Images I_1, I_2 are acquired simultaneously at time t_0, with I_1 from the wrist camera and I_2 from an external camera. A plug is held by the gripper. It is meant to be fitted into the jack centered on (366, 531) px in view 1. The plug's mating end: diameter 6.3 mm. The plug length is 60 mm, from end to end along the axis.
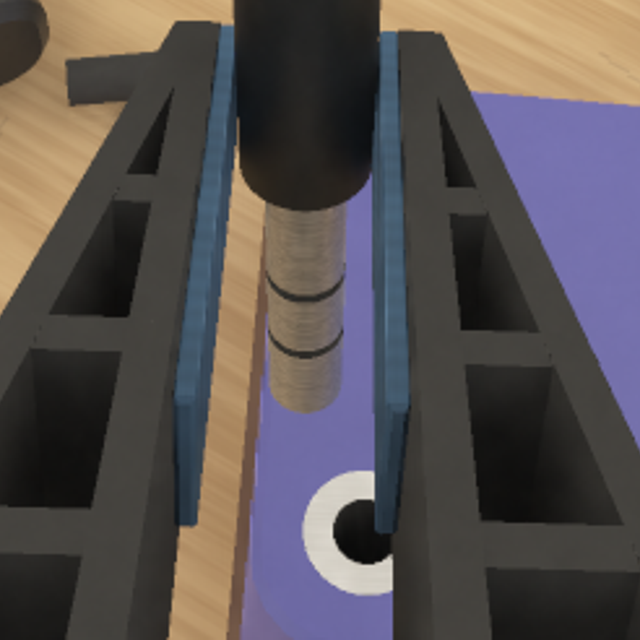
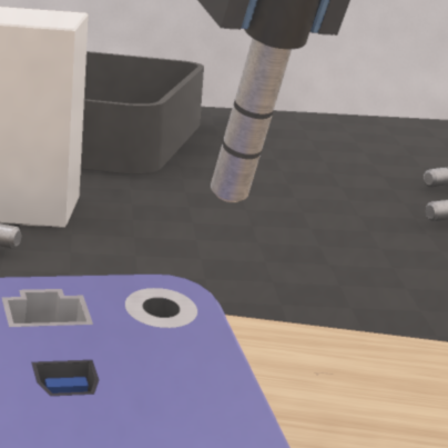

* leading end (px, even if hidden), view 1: [305, 388]
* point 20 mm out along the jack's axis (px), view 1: [388, 441]
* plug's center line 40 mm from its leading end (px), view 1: [306, 65]
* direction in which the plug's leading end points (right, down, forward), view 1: [-0.03, 0.75, 0.67]
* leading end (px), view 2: [228, 194]
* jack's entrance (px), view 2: [161, 307]
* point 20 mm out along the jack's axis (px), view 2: [175, 204]
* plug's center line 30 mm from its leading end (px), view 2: [275, 33]
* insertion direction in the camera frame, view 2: [-0.12, 0.89, 0.45]
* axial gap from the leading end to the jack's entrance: 23.4 mm
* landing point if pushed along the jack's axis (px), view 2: [209, 315]
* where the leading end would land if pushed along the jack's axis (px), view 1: [289, 498]
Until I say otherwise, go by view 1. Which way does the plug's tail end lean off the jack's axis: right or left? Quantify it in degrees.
left, 5°
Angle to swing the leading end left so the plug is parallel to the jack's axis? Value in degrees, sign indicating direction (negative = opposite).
5
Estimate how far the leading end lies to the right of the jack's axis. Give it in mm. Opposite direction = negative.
-8.1
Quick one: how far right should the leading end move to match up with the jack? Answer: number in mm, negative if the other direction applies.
8.1
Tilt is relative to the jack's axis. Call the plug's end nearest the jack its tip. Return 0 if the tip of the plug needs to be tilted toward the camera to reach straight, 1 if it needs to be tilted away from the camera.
1
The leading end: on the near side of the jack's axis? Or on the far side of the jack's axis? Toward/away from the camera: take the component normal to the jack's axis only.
far side
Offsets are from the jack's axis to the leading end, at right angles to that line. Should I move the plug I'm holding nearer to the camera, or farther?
I should move it nearer.
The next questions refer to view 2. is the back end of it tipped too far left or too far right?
right
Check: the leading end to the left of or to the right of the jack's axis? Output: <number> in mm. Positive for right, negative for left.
8.3
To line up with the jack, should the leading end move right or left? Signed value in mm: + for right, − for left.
-8.3
